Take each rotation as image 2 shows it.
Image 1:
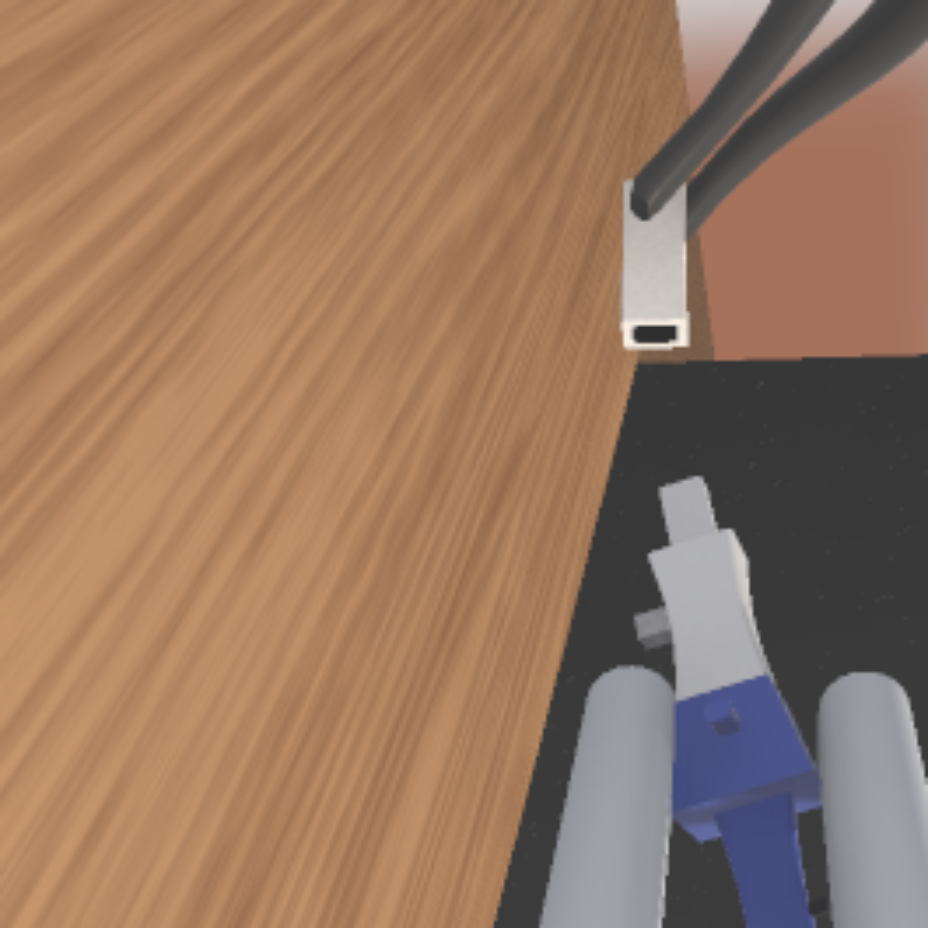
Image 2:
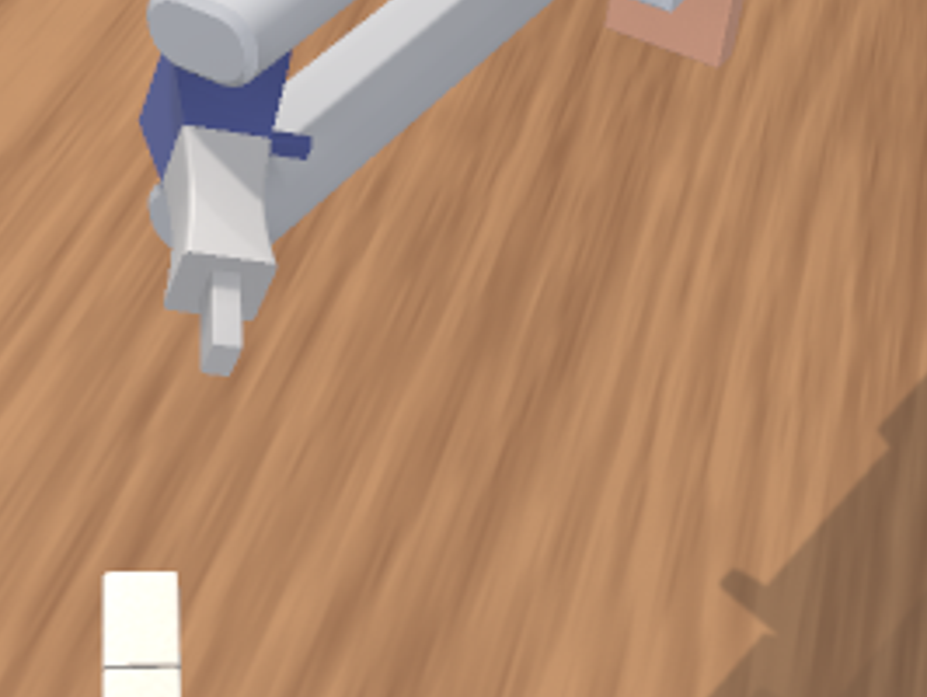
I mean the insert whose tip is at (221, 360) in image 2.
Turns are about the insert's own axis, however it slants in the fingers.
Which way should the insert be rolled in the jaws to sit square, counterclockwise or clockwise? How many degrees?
13° counterclockwise
